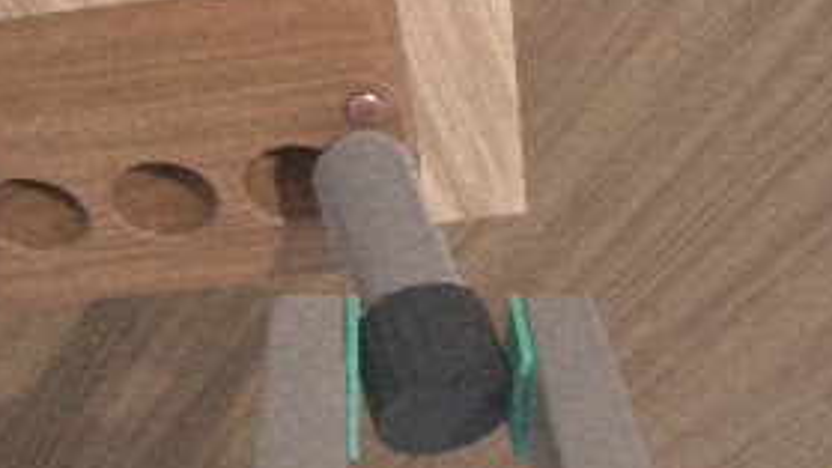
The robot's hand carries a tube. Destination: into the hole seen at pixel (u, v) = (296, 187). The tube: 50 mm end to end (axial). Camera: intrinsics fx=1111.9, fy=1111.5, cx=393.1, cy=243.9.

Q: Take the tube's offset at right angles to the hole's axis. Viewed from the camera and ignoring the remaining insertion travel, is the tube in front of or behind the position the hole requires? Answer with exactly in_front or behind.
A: in_front
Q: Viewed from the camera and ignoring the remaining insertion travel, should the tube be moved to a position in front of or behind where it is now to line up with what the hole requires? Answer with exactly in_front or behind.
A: behind
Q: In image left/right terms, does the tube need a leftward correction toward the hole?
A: Yes
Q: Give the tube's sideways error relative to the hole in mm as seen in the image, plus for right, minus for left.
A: +10.7 mm
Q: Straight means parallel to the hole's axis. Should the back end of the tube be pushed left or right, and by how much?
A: Left, 13°
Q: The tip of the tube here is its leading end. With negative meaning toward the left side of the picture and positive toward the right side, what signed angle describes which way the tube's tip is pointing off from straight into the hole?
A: -13°
